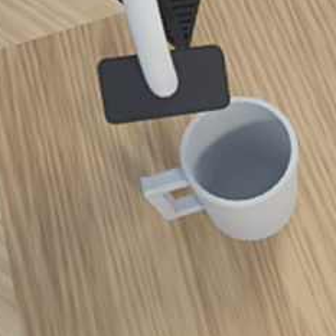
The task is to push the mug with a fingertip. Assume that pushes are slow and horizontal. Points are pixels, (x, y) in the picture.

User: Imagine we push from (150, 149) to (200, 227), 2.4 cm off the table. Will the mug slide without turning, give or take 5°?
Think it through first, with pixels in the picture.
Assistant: In the picture, it goes mostly down.
The center of mass is at (237, 179). Projected to the push's height, it's at (240, 188).
The push's line passes left of the center of mass.
Pushing down, left of the center of mass, turns it counterclockwise.
Answer: No
